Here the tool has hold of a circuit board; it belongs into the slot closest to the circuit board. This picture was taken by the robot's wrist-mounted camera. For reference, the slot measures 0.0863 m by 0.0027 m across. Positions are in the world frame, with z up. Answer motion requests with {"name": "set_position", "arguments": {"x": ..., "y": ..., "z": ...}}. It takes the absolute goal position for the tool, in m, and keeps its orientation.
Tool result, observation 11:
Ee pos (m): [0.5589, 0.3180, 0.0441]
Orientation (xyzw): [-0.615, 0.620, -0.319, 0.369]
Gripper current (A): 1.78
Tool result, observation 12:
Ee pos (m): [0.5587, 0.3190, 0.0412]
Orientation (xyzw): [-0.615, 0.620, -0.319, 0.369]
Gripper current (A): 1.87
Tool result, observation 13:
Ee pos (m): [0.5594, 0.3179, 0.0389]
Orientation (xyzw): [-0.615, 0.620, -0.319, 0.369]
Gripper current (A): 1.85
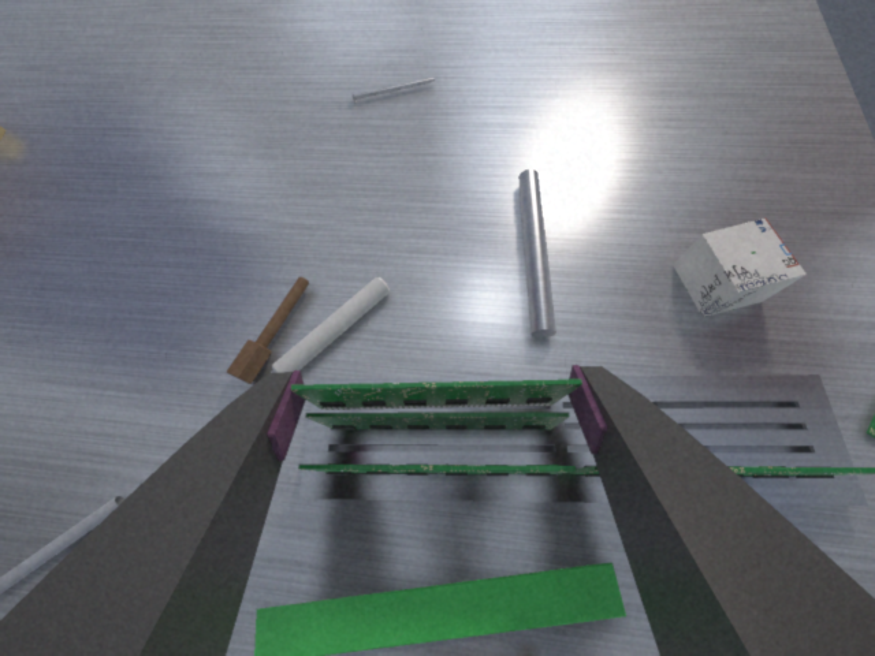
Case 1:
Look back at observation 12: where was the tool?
[0.5587, 0.3190, 0.0412]
